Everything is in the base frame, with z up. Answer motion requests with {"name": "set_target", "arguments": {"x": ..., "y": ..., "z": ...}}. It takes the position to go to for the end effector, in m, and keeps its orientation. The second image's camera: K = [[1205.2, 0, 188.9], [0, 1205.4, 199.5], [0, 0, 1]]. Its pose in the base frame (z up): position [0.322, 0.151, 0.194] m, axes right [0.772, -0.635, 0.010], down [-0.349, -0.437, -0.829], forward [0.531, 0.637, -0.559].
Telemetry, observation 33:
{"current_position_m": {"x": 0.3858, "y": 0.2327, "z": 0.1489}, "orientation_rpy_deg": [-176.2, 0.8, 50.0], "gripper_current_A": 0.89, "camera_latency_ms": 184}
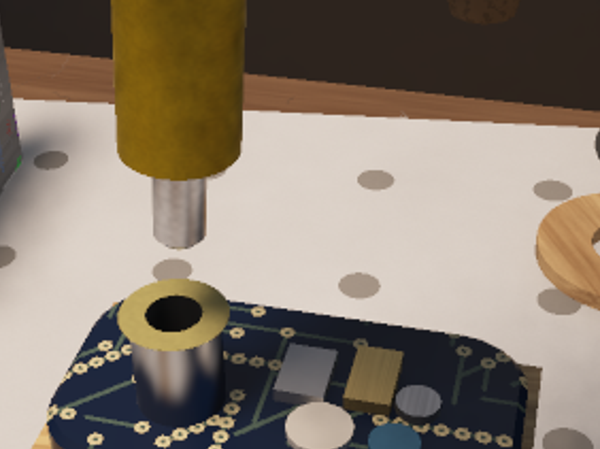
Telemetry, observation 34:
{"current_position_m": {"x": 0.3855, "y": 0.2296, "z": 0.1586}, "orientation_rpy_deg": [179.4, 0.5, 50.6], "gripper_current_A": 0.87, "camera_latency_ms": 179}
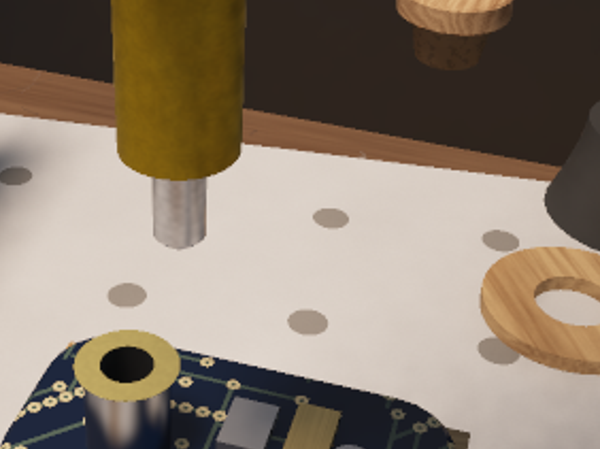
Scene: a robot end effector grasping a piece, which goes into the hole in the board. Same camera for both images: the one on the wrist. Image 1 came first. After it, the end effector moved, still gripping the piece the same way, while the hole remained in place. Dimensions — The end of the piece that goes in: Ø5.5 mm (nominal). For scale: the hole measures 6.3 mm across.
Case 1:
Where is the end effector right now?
{"x": 0.3855, "y": 0.2296, "z": 0.1586}

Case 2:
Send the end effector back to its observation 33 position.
{"name": "set_target", "arguments": {"x": 0.3858, "y": 0.2327, "z": 0.1489}}
